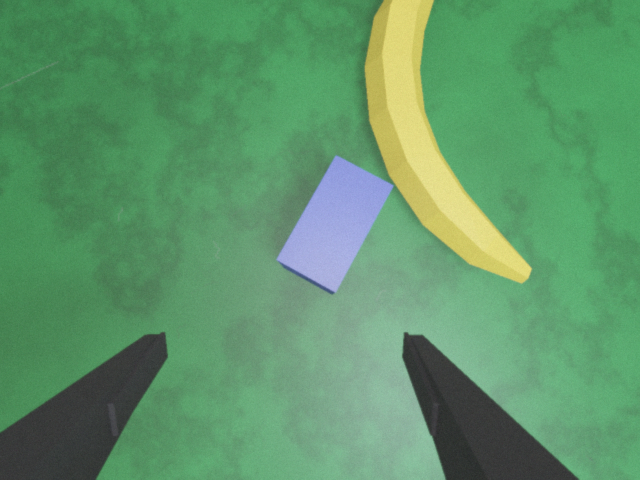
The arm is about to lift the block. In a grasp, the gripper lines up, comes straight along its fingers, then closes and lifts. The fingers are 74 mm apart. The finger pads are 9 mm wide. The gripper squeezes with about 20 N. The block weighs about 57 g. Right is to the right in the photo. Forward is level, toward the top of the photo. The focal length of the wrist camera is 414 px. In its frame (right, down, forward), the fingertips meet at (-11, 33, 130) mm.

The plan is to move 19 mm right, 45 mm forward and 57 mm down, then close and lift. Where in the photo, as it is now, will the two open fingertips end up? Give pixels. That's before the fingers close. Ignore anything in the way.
(256, 233) and (414, 234)

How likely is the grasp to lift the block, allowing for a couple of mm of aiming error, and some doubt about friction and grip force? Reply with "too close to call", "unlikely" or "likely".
likely

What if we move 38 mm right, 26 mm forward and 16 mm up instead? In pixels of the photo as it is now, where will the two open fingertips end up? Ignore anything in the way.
(284, 257) and (541, 258)

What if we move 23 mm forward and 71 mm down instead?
(221, 282) and (371, 282)

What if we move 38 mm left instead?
(46, 344) and (282, 344)

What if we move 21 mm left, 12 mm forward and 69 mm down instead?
(175, 305) and (328, 305)

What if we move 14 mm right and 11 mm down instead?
(221, 341) and (438, 341)
